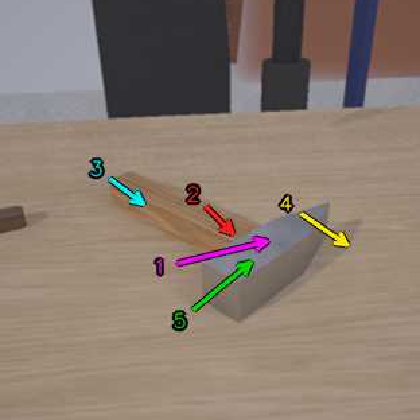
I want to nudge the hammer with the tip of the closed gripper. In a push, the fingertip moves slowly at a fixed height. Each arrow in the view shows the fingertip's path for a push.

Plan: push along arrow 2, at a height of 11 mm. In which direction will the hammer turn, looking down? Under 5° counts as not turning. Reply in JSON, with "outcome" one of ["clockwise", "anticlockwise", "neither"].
{"outcome": "anticlockwise"}
